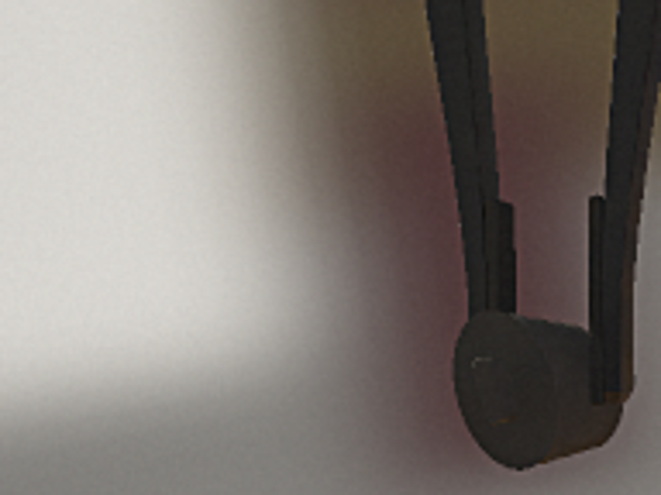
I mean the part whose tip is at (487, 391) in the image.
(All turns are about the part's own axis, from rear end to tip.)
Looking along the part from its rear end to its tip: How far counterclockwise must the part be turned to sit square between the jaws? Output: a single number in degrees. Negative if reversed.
16.6

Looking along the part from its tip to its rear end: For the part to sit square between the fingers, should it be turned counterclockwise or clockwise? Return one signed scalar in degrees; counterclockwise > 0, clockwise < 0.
-16.6

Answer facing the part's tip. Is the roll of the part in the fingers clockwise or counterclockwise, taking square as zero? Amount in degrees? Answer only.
counterclockwise, 16.6°

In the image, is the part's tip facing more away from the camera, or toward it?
toward

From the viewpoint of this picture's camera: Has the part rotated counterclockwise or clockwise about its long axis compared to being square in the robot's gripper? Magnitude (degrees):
counterclockwise, 16.6°
